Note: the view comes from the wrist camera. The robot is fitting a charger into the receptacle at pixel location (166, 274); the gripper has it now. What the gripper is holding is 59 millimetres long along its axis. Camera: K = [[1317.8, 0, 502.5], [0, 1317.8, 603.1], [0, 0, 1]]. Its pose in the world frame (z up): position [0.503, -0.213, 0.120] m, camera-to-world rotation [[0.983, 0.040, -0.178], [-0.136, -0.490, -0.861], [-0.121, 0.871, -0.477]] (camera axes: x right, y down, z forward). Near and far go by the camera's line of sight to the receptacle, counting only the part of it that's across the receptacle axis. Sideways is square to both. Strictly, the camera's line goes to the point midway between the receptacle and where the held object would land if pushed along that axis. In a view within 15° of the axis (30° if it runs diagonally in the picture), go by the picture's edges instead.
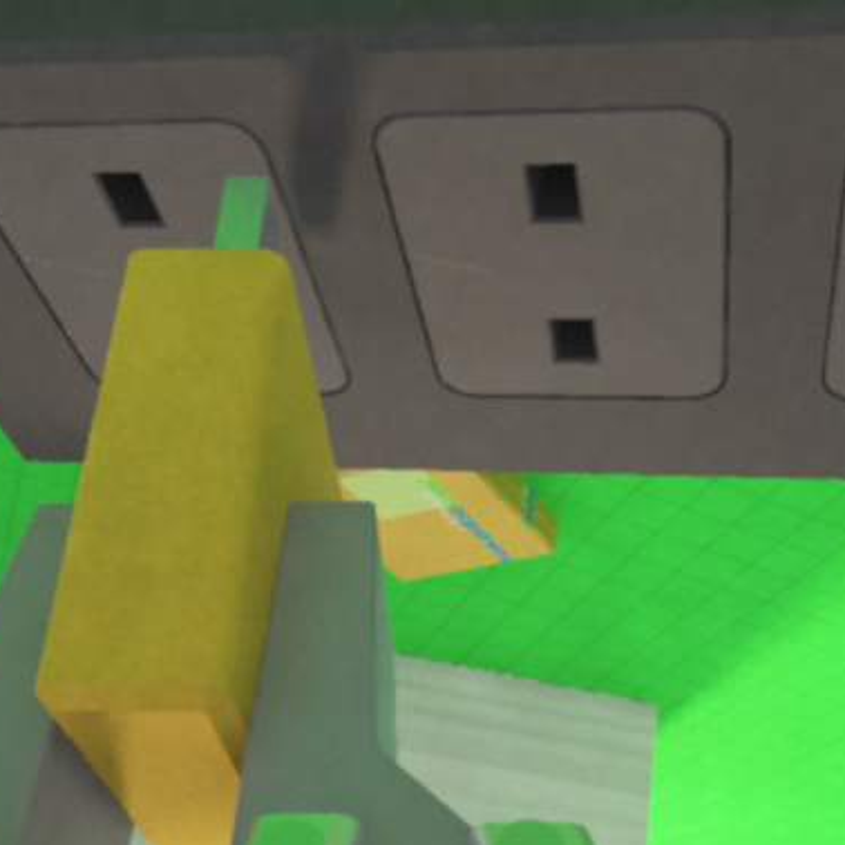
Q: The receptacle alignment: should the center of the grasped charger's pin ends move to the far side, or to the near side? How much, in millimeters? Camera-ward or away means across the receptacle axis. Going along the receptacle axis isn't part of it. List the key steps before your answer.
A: Tip at (274, 278), receptacle at (166, 274)
Gap along the axis ≈ 6.8 mm
Pushed straight in, it lands at (287, 230)
Its miss has a component of 81.9 px to the near side
Scale that way ≈ 6.04 px/mm
Offset = 81.9 / 6.04 = 13.6 mm
Answer: 13.6 mm to the far side

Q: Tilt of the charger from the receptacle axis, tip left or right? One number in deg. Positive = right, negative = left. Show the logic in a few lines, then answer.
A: Tip at (274, 278)
50 mm back along its center line: (210, 722)
If it were straight, that would be at (154, 721)
The difference has a component of 52.5 px right
At about 12.02 px/mm, that's 52.5 / 12.02 = 4.4 mm
Its tail end leans asin(4.4 / 50) = 5° that way, so its tip points left
Answer: -5

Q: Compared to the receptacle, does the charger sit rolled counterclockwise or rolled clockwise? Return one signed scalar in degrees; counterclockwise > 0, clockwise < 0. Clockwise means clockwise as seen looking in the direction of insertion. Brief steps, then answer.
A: Across its tip, its midline runs from (255, 278) to (293, 278)
Matched to the receptacle, that would run from (255, 280) to (293, 277)
So it's rolled about 7° clockwise
Answer: -7

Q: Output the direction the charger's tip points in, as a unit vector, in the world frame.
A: [-0.10, 0.00, -1.00]

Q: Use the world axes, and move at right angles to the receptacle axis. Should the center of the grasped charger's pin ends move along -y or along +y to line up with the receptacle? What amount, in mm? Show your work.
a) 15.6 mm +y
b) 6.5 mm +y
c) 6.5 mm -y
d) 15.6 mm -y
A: Move right ≈ -10.8 mm, along [0.87, -0.49, 0.00]
Move to the far side ≈ 13.6 mm, along [-0.49, -0.87, 0.00]
y: -10.8 × -0.49 + 13.6 × -0.87 = -6.5 mm
Answer: c

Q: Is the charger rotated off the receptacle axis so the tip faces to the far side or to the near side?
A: far side

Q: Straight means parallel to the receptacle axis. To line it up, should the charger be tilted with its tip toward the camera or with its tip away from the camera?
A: Tilt it 3° with its tip toward the camera.
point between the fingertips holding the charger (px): (226, 589)
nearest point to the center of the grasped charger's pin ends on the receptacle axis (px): (151, 321)
